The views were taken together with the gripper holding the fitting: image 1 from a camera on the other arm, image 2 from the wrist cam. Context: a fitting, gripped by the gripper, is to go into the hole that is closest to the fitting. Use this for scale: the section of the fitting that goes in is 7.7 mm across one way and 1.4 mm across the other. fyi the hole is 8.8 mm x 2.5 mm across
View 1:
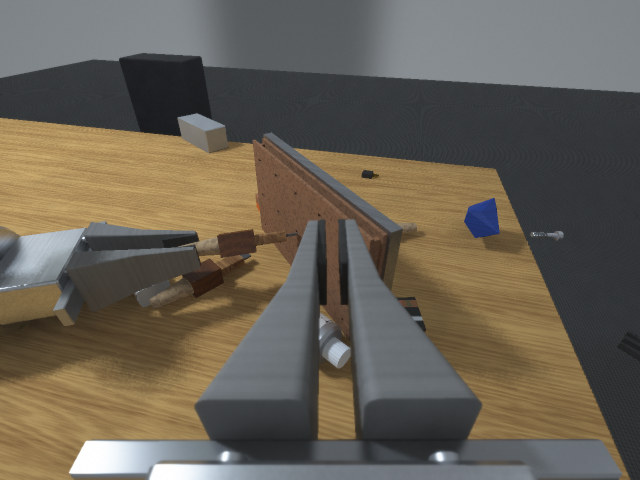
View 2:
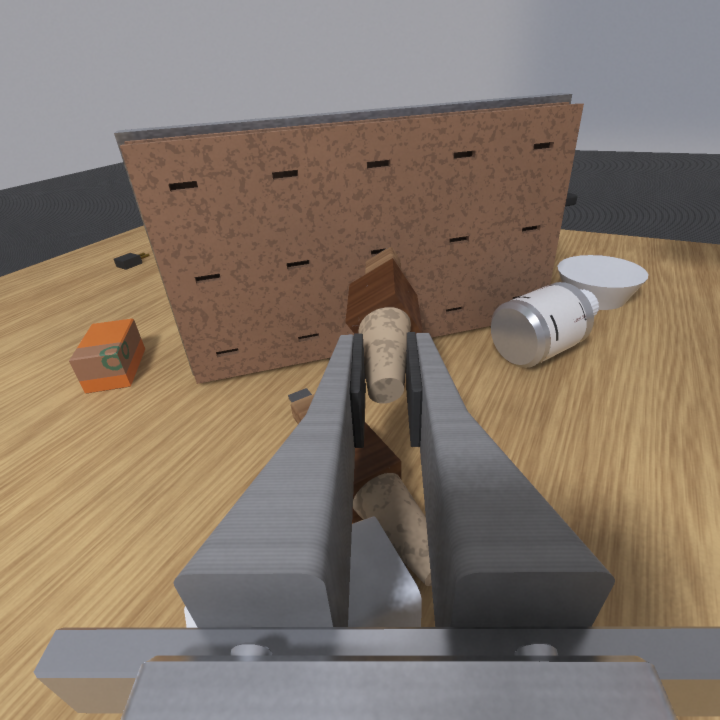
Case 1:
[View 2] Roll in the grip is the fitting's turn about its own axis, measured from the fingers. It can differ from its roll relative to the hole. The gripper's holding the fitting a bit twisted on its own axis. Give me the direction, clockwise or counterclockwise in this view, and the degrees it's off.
Counterclockwise, 31°
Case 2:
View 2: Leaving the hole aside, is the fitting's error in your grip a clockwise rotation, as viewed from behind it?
No
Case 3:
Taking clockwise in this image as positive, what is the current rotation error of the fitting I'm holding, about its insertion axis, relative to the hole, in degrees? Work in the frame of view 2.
-31°
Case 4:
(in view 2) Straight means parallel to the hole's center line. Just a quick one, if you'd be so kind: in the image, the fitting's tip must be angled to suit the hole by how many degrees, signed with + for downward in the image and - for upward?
+3°
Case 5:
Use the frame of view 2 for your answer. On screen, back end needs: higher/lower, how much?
Higher, 3°
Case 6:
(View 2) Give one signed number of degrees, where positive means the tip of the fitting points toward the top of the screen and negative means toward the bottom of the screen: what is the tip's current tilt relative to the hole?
3
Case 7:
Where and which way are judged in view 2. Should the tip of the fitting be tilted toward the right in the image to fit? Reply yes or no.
no
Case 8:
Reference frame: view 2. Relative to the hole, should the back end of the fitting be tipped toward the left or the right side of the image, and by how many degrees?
Toward the right side, 17 degrees
